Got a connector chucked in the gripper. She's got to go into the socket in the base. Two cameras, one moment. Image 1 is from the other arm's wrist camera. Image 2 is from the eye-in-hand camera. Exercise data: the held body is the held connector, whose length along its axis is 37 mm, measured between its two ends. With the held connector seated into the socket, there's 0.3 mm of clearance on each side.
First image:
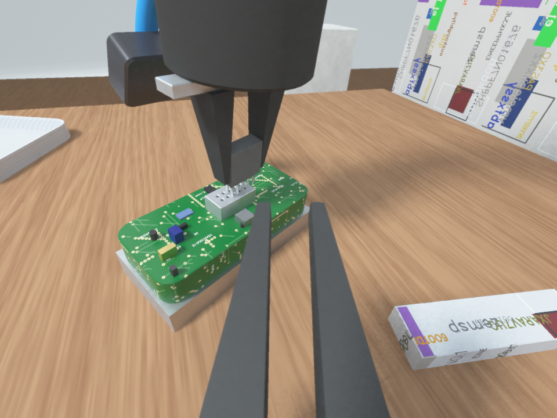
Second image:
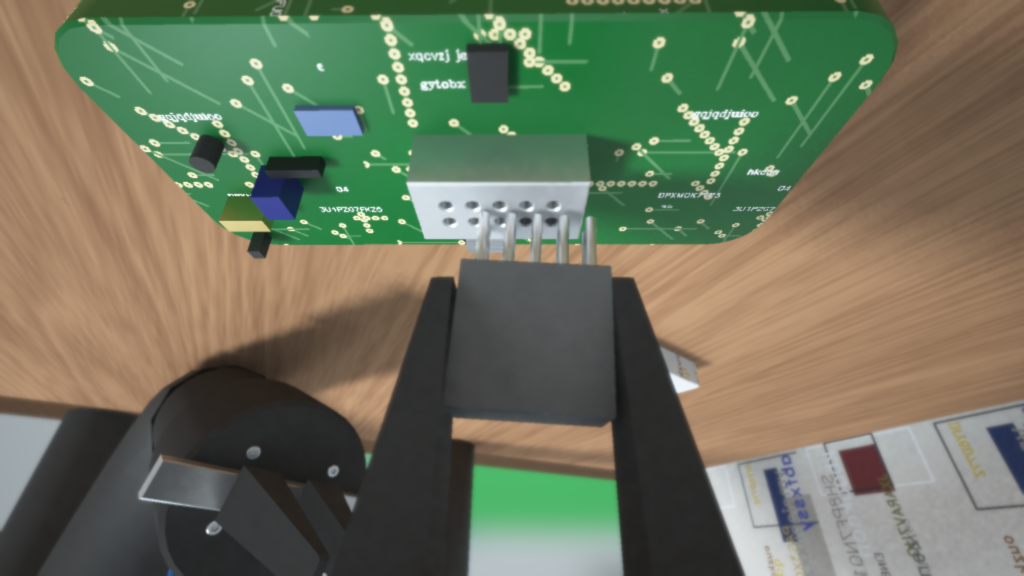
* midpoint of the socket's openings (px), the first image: (231, 192)
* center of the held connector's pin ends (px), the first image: (240, 188)
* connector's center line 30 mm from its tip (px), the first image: (241, 153)
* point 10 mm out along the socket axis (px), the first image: (230, 180)
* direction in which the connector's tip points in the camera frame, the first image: [-0.12, 0.68, 0.72]
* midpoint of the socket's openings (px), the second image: (500, 214)
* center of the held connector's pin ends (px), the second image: (537, 224)
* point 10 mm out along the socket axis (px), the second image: (498, 258)
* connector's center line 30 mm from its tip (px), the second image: (530, 374)
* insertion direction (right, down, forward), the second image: [0.01, -0.88, 0.47]
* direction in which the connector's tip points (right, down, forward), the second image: [0.06, -0.91, 0.40]
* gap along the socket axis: 1.0 mm
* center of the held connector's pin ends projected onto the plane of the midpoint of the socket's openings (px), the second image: (537, 219)
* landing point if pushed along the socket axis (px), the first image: (240, 189)
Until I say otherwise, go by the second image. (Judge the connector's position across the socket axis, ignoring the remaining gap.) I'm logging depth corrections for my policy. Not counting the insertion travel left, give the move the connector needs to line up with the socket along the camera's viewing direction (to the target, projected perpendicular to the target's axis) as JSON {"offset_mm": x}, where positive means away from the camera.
{"offset_mm": -1.8}
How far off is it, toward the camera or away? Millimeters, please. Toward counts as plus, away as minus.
-1.8 mm
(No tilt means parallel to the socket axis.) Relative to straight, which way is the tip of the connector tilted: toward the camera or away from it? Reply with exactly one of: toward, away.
toward
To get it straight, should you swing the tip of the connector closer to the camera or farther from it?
farther
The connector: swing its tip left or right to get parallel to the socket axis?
left
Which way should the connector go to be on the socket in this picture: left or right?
left
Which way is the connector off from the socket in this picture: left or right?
right
